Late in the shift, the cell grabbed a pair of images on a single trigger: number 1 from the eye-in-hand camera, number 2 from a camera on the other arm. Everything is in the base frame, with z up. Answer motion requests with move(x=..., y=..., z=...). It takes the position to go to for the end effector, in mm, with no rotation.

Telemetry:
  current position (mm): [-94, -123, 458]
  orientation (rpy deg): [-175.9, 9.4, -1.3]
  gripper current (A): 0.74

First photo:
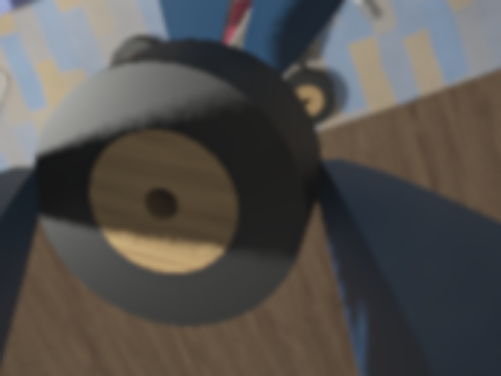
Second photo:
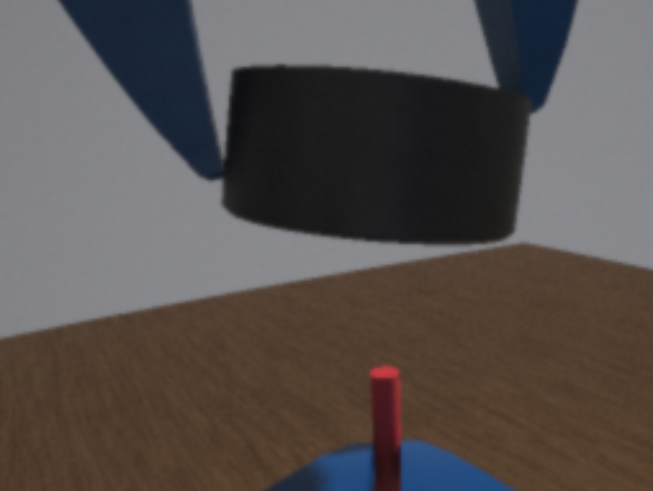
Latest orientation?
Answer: [-175.9, 9.4, -1.3]
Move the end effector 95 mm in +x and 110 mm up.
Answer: move(x=1, y=-123, z=568)
